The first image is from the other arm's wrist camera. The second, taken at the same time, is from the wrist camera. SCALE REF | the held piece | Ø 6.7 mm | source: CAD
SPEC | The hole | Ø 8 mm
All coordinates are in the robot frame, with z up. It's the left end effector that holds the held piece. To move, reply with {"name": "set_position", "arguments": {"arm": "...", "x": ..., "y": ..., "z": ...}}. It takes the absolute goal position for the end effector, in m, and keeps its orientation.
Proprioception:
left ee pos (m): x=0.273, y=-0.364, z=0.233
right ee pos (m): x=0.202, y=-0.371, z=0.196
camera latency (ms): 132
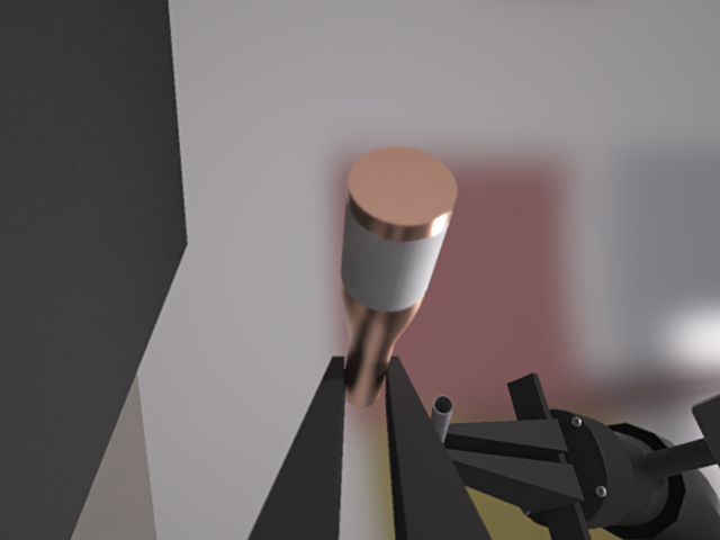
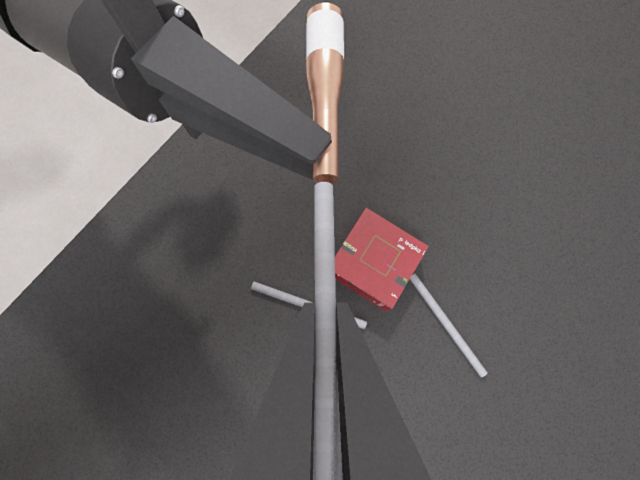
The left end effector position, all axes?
x=0.273, y=-0.364, z=0.233

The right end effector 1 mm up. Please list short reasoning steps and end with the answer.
Now at x=0.202, y=-0.371, z=0.196
Move by x=0.000, y=0.000, z=0.001
x: 0.202 + 0.000 = 0.202
y: -0.371 + 0.000 = -0.371
z: 0.196 + 0.001 = 0.197
Answer: {"name": "set_position", "arguments": {"arm": "right", "x": 0.202, "y": -0.371, "z": 0.197}}
